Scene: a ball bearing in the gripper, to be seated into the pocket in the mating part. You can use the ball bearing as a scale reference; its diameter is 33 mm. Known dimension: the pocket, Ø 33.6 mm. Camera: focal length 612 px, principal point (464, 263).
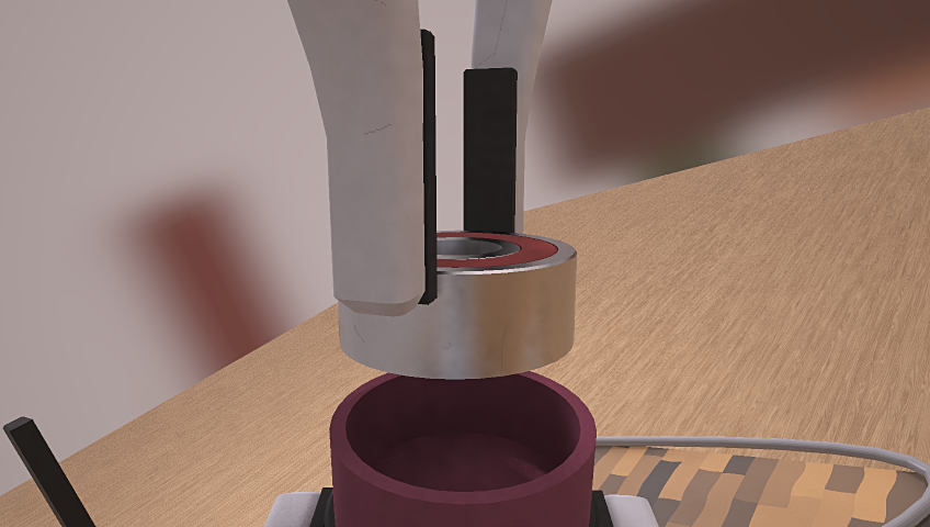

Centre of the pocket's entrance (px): (463, 417)
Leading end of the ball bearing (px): (456, 335)
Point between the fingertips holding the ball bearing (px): (452, 269)
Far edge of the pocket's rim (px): (463, 366)
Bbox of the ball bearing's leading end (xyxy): [339, 305, 573, 378]
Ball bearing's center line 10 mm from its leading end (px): (456, 266)
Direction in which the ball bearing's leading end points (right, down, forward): [0.00, 0.98, 0.20]
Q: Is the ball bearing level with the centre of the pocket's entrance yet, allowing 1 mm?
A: No
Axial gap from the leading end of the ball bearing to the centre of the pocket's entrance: 12 mm
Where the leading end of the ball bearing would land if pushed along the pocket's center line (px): (456, 409)
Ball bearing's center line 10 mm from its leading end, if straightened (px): (457, 268)
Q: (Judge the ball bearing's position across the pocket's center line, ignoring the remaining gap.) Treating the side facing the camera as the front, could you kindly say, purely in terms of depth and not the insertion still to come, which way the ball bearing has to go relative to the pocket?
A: Toward the front
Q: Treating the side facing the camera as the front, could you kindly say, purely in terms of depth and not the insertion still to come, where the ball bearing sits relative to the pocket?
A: Behind it
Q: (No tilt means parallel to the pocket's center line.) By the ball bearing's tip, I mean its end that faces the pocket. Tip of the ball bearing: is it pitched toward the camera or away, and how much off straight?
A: Toward, 5.0°
